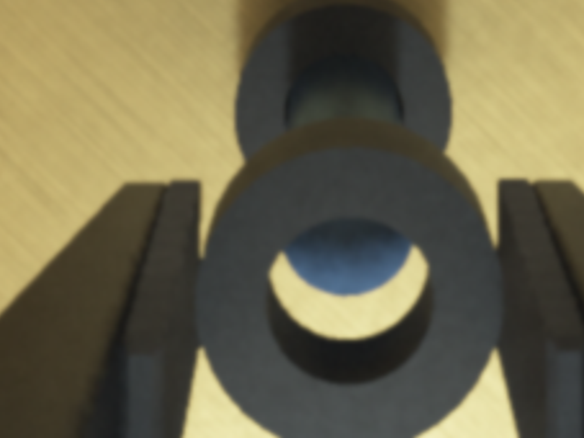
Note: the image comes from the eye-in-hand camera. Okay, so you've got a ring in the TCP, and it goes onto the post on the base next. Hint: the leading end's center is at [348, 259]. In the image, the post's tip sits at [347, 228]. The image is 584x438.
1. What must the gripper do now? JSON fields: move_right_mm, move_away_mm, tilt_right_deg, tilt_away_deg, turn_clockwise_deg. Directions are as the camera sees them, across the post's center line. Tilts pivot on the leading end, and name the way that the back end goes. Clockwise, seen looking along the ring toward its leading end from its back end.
{"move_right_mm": 0.0, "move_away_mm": 0.0, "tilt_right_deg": 0, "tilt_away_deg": 0, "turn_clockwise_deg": 0}
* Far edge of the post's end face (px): [349, 296]
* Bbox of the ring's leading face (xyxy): [205, 115, 491, 402]
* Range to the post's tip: 8.2 cm
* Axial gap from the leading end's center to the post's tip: 3.6 mm
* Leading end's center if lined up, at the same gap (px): [348, 259]
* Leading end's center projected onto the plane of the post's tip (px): [347, 228]
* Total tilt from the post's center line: 0 degrees
